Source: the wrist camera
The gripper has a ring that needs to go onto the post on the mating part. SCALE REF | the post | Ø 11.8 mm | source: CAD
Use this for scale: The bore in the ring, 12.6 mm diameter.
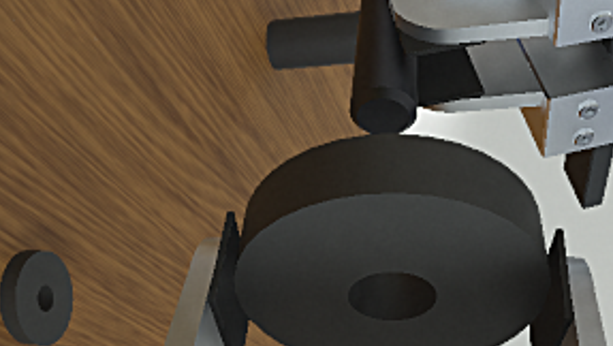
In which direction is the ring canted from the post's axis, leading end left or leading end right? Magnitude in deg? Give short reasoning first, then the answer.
Leading end at [392, 239]
10 mm back along its center line: [392, 294]
If it were straight, that would be at [390, 295]
The difference has a component of 2.0 px right
At about 7.05 px/mm, that's 2.0 / 7.05 = 0.3 mm
Its back end leans asin(0.3 / 10) = 2° that way, so its leading end points left
=> 2° left
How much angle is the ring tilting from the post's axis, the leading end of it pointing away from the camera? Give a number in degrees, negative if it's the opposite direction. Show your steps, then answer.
If it were straight, the ring would be seen about 54° from end-on
It's seen about 52° from end-on
Its back end leans 54 - 52 = 2° towards the camera, so its leading end points away from the camera
=> 2
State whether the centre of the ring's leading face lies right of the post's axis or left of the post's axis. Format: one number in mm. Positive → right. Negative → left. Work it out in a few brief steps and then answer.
Leading end at [392, 239], post at [383, 117]
Gap along the axis ≈ 24.3 mm
Pushed straight on, it lands at [396, 124]
Its miss has a component of 13.3 px right
Scale that way ≈ 5.82 px/mm
Offset = 13.3 / 5.82 = 2.3 mm
=> 2.3
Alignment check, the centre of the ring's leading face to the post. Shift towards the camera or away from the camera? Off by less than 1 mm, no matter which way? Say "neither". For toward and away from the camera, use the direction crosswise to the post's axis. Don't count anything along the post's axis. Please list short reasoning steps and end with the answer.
Leading end at [392, 239], post at [383, 117]
Gap along the axis ≈ 24.3 mm
Pushed straight on, it lands at [396, 124]
Its miss has a component of 6.4 px away from the camera
Scale that way ≈ 4.11 px/mm
Offset = 6.4 / 4.11 = 1.6 mm
=> Towards
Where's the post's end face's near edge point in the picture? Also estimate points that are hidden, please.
[384, 98]
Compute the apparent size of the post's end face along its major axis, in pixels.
53
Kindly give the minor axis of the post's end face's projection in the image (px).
37
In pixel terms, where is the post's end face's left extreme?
[356, 116]
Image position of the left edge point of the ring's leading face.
[244, 234]
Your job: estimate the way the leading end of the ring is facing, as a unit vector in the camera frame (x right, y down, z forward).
[0.00, -0.66, 0.75]
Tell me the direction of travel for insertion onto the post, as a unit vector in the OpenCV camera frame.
[0.03, -0.69, 0.72]
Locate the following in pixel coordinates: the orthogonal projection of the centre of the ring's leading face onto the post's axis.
[377, 232]
